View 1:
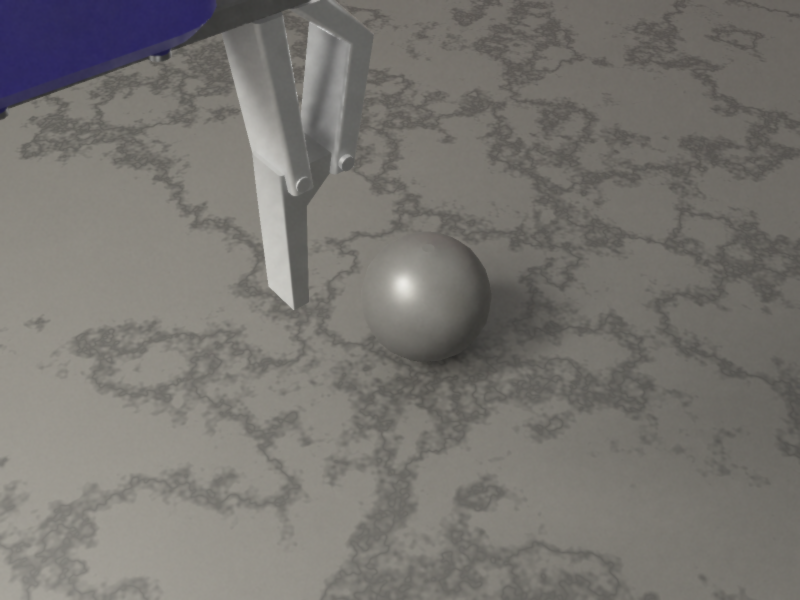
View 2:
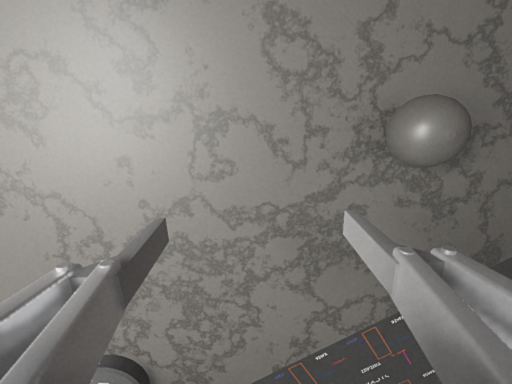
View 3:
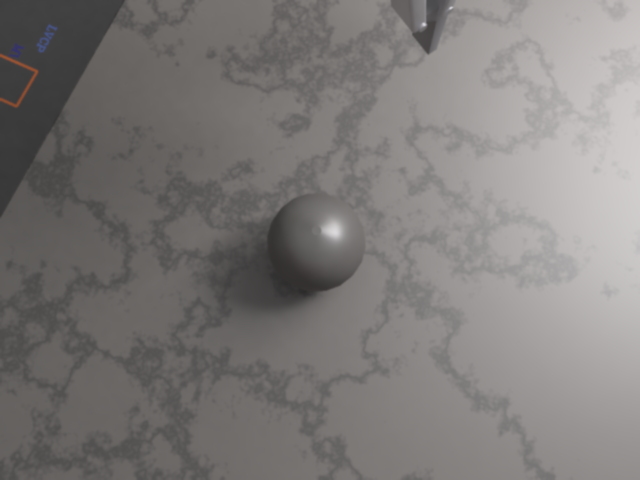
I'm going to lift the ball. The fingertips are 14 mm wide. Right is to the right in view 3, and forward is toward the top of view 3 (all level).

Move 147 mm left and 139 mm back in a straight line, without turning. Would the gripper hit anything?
No
